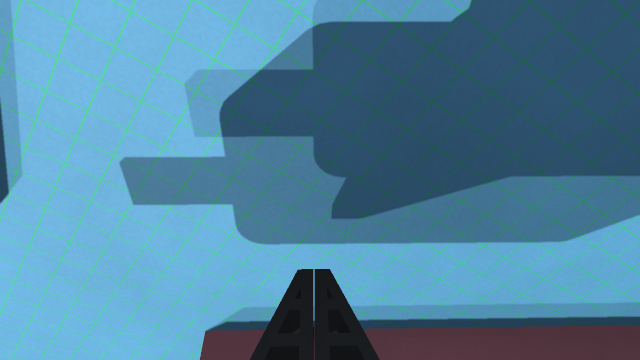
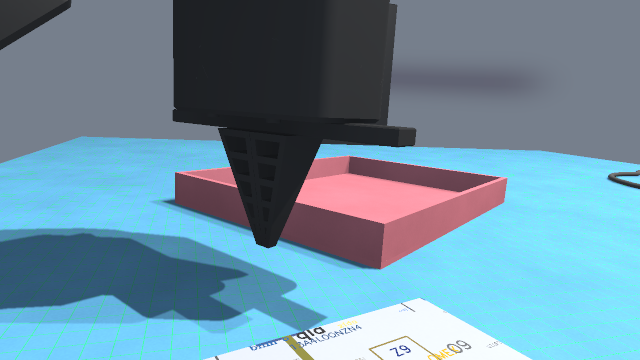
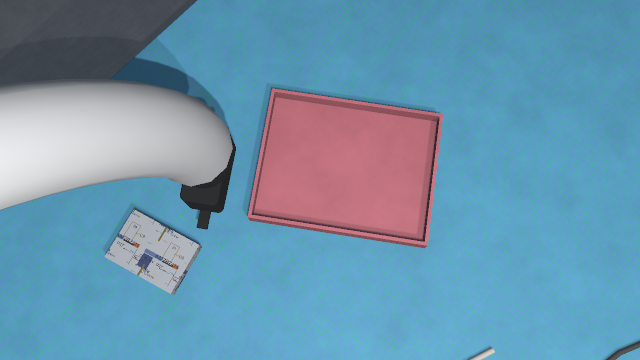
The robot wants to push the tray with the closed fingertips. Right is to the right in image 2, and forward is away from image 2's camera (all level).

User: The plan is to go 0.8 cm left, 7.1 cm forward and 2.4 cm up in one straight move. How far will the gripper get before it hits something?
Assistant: All the way
